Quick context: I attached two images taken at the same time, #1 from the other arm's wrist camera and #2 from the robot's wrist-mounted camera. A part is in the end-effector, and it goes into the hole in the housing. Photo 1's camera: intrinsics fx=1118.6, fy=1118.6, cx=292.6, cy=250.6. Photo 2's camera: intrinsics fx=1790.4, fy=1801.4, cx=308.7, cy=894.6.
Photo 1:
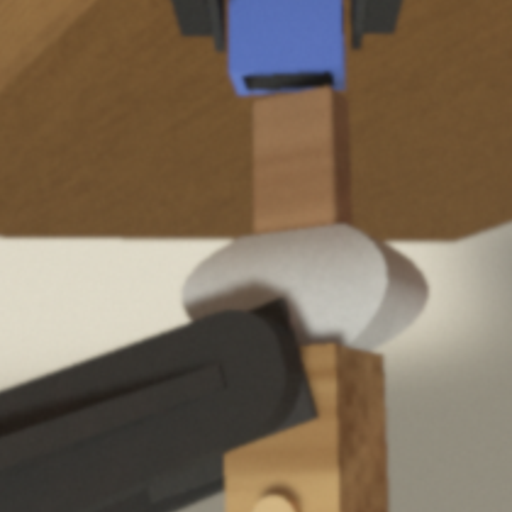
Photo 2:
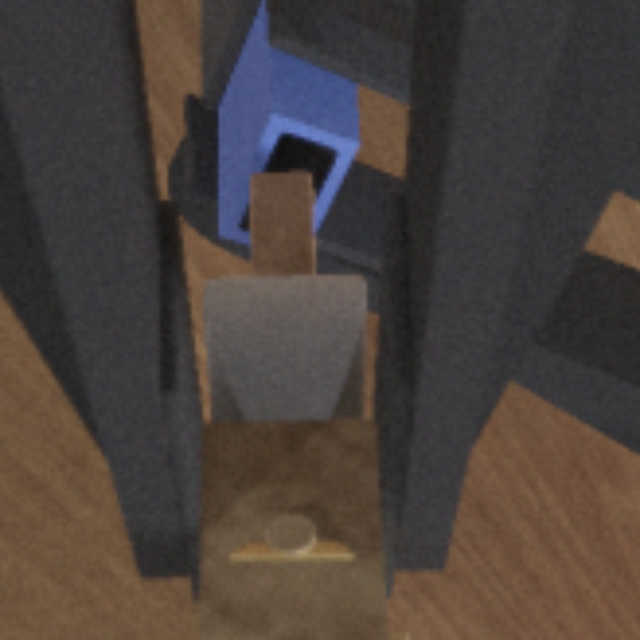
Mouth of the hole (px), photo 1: [288, 81]
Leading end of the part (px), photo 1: [300, 99]
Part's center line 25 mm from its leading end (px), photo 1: [304, 285]
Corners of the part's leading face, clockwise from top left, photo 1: [253, 101], [329, 86], [347, 98], [273, 112]
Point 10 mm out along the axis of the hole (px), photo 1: [290, 153]
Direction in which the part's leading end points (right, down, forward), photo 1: [-0.02, -0.98, 0.20]
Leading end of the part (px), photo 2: [282, 221]
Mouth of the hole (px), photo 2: [287, 190]
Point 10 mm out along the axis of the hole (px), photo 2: [290, 262]
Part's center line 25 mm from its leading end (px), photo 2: [287, 410]
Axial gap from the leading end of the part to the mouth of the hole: 2.7 mm
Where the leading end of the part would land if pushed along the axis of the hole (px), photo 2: [281, 202]
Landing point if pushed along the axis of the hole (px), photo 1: [300, 80]
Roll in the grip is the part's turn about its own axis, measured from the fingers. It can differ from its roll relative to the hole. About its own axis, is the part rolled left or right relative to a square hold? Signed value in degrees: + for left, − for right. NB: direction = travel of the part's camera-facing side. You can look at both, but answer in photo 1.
0
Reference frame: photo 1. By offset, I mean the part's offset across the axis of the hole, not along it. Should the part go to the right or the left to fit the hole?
It should go to the left.
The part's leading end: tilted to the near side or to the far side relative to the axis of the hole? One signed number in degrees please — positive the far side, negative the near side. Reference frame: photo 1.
0
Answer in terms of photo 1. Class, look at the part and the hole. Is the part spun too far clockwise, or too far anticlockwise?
anticlockwise
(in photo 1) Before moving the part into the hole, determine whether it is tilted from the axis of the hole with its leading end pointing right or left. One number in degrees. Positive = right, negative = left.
0
